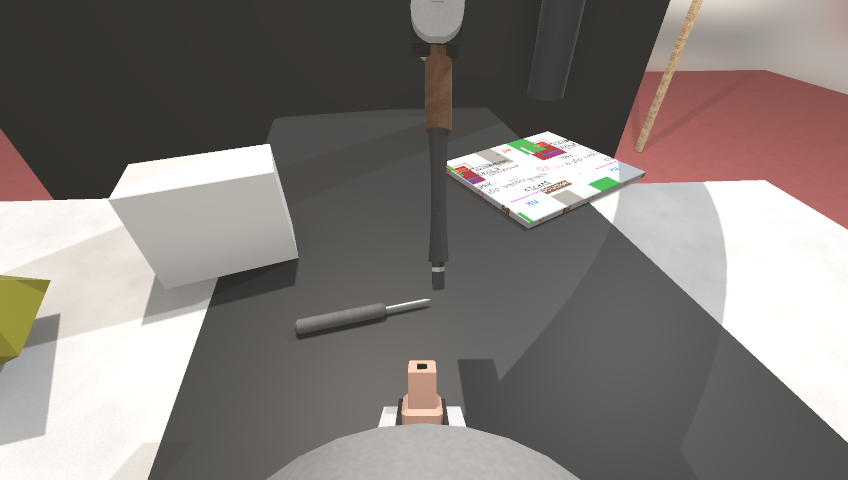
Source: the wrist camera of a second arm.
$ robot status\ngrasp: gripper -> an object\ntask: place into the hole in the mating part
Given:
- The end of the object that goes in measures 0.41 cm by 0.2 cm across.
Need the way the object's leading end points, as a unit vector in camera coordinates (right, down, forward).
[0.00, 1.00, 0.01]

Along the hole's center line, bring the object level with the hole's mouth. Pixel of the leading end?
(438, 359)

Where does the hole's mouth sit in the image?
(422, 366)

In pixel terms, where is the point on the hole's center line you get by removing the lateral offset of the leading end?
(422, 292)

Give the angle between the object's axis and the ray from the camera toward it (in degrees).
81°

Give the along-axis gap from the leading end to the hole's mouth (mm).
18.5 mm

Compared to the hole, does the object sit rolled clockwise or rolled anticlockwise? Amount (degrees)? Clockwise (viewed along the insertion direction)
Hard to tell from this view: somewhere between 48° clockwise and 17° clockwise. I'd look again from closer, or from another side.

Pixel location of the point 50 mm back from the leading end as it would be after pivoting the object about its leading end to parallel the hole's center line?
(438, 104)

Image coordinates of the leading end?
(438, 289)

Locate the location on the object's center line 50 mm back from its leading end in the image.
(438, 101)

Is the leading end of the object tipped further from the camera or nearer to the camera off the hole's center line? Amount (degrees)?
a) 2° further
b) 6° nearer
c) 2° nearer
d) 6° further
a

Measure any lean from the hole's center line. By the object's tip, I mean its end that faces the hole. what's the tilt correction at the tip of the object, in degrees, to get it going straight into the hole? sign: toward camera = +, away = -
+2°

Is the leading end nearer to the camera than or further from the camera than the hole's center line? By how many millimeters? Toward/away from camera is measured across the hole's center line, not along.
Further, 5.7 mm

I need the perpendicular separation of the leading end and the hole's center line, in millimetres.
7.2 mm
